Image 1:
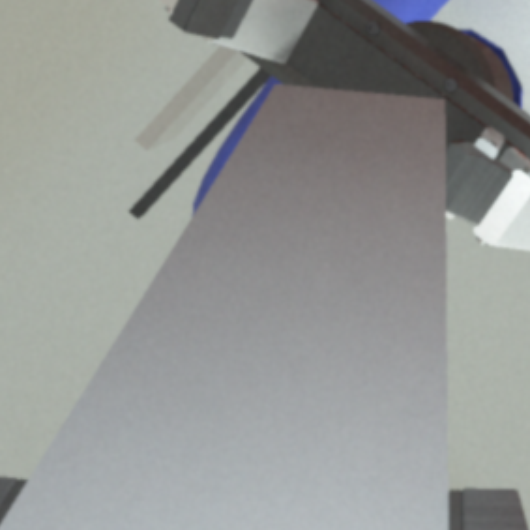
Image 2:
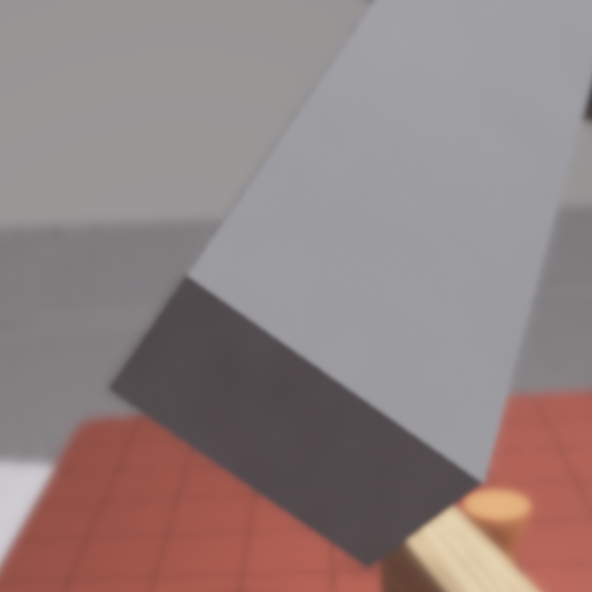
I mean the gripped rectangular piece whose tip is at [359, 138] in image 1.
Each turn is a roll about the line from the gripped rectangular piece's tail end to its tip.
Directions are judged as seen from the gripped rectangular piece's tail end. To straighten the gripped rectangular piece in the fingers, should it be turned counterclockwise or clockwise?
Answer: counterclockwise
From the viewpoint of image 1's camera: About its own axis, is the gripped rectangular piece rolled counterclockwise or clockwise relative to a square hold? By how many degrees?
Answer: 4 deg clockwise
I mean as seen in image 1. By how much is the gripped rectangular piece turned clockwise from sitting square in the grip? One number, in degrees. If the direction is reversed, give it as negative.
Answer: +4
